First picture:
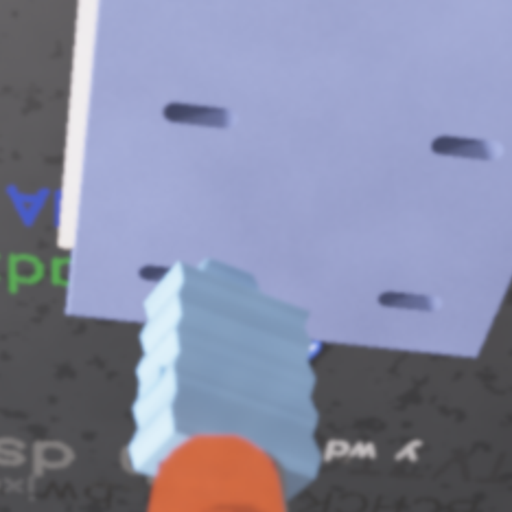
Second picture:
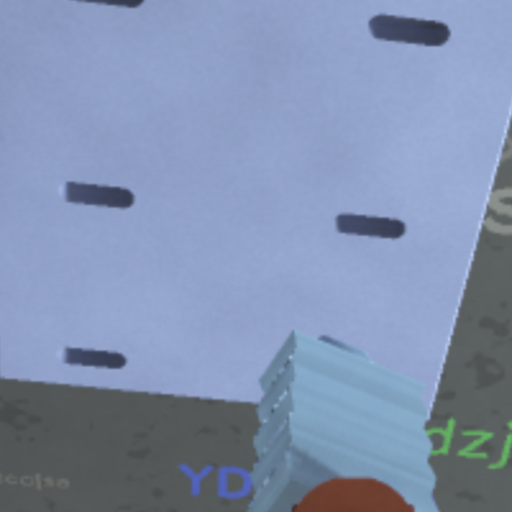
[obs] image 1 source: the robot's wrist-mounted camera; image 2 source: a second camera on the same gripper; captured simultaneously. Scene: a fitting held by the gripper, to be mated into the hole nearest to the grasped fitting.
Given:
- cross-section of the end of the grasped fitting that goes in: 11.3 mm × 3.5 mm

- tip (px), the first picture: (227, 270)
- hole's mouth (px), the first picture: (200, 115)
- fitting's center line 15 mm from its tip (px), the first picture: (226, 372)
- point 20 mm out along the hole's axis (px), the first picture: (197, 205)
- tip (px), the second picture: (341, 349)
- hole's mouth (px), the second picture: (369, 226)
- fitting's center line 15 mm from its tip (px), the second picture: (343, 440)
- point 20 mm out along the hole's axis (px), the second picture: (372, 317)
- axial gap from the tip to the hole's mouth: 29.0 mm
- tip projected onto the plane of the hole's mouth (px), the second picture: (342, 210)
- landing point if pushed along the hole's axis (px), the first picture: (226, 131)
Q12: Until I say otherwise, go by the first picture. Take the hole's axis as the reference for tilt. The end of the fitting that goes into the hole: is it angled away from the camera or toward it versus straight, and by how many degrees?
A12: Toward the camera, 4°
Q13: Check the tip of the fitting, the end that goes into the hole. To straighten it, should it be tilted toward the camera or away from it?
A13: Away from it
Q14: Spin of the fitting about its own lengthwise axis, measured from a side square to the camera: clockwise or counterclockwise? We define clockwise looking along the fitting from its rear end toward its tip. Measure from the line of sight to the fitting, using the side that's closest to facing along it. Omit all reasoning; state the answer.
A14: clockwise
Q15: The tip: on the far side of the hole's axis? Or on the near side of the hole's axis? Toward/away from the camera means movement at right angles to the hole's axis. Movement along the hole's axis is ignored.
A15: far side
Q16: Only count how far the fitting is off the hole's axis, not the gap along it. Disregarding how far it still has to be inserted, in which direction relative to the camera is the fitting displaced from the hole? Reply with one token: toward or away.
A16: away
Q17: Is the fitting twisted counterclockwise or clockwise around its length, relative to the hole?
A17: clockwise
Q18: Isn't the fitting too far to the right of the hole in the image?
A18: Yes
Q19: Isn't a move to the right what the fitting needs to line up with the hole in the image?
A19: No
